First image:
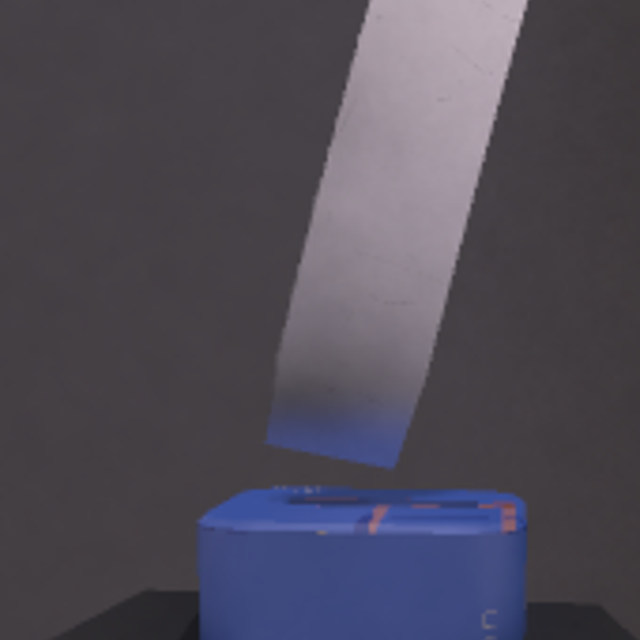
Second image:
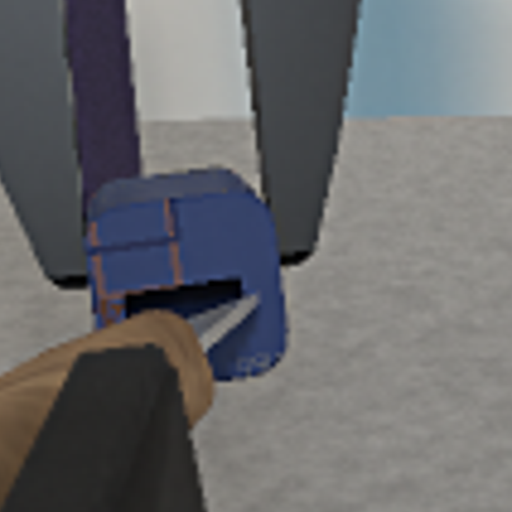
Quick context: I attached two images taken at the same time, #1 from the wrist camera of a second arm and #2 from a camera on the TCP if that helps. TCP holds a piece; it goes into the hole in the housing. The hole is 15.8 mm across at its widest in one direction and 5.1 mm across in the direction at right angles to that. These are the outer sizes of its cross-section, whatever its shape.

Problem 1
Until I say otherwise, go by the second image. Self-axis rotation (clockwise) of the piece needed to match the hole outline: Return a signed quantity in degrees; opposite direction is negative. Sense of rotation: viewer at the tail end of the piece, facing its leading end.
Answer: 15
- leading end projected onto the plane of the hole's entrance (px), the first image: [329, 500]
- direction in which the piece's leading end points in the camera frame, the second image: [0.00, -0.08, 1.00]
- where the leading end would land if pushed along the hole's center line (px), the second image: [218, 304]
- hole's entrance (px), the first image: [381, 502]
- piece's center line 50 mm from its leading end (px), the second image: [133, 376]

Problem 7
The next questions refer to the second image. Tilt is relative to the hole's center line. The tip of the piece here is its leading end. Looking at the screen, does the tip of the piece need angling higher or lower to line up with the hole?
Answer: Higher

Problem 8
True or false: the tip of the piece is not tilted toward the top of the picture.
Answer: True
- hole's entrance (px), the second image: [184, 303]
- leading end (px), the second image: [220, 309]

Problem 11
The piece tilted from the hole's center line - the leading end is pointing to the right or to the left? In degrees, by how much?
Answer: right, 14°
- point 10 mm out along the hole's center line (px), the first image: [382, 380]
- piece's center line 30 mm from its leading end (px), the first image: [420, 97]
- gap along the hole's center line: 3.7 mm
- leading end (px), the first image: [329, 455]
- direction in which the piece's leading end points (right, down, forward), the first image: [-0.26, 0.94, 0.20]
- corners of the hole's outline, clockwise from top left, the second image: [121, 293], [241, 276], [245, 313], [127, 331]

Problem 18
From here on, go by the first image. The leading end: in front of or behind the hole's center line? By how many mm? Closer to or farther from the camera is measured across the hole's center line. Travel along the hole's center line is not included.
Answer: behind, 1.2 mm

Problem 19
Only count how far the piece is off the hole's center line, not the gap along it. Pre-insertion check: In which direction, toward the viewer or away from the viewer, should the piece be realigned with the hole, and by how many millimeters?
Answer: Toward the viewer, 1.2 mm

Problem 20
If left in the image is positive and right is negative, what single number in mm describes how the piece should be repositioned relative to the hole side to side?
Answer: -4.3 mm

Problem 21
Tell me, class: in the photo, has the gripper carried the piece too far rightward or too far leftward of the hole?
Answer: It has carried it too far leftward.
